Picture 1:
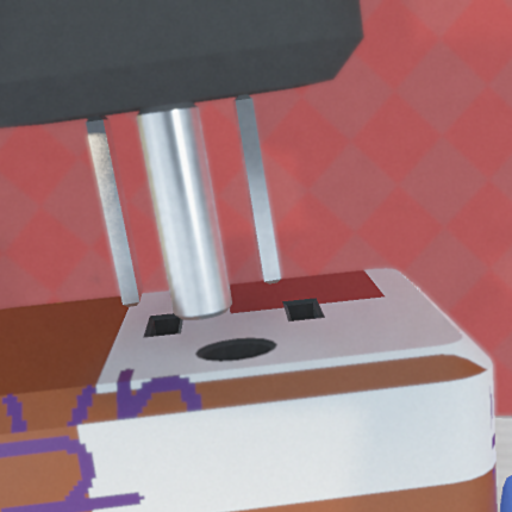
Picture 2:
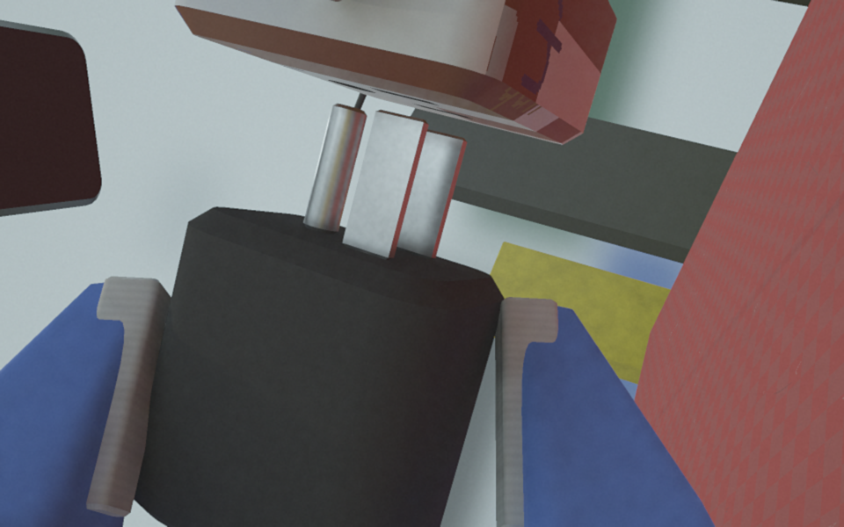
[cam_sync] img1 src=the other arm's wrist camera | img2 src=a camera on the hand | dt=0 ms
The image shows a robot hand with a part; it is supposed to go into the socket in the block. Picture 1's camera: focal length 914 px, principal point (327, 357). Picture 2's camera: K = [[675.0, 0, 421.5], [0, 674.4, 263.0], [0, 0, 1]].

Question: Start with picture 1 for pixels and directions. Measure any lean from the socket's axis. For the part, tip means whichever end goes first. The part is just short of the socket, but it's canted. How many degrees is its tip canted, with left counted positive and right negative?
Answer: -3°
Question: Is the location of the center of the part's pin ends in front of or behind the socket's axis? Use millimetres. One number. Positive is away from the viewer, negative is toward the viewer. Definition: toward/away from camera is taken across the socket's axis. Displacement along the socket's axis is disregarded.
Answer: 1.9
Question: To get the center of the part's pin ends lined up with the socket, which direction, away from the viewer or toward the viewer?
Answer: toward
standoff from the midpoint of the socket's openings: 2.6 mm
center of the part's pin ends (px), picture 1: (203, 300)
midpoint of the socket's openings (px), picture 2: (390, 95)
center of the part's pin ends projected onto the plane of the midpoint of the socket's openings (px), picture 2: (394, 95)
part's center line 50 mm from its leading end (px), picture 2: (296, 479)
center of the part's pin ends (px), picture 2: (389, 116)
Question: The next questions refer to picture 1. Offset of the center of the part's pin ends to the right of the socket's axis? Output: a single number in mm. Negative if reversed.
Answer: -2.4
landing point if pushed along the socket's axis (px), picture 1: (207, 328)
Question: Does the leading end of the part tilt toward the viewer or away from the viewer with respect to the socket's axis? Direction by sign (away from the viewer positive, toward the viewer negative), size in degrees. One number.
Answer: -1
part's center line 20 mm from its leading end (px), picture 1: (160, 61)
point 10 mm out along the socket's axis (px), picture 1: (221, 215)
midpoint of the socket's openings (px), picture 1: (235, 330)
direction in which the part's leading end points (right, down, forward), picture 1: [0.14, 0.95, 0.28]
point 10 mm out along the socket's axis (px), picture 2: (371, 171)
